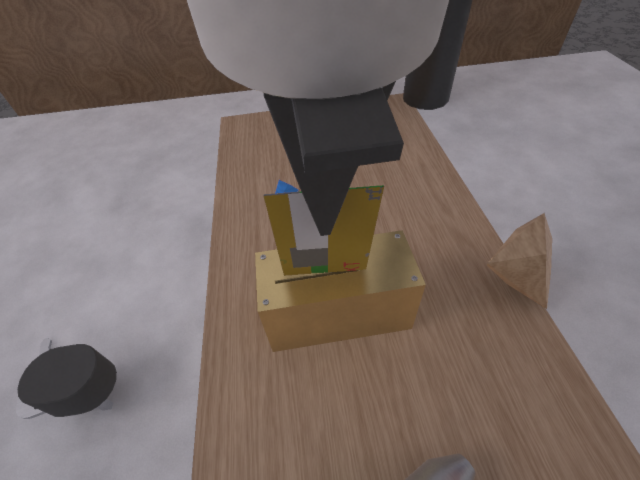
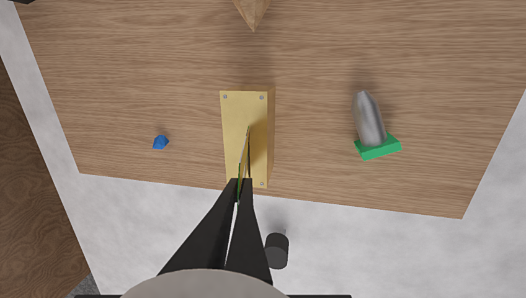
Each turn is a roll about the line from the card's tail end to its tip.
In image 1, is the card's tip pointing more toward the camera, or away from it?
Away
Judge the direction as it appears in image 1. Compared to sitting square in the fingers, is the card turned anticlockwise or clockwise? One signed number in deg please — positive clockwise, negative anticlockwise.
5
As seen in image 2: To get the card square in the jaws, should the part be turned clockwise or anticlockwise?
Anticlockwise
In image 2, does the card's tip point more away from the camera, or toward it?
Away
